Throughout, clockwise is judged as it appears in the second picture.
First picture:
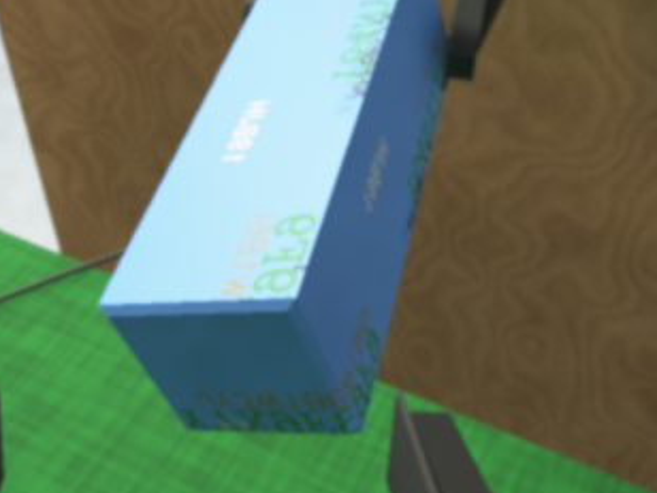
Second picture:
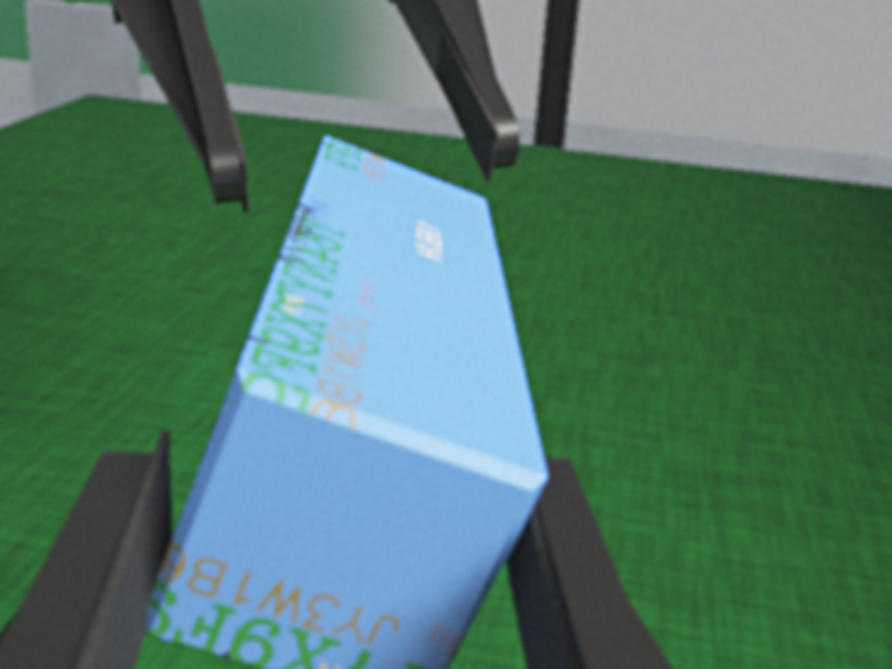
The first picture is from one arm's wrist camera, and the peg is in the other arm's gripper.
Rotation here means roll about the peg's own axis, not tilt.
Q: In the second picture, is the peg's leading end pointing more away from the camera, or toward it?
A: Away

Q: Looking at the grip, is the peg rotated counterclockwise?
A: No

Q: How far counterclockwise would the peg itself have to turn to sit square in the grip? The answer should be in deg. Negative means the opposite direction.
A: +19
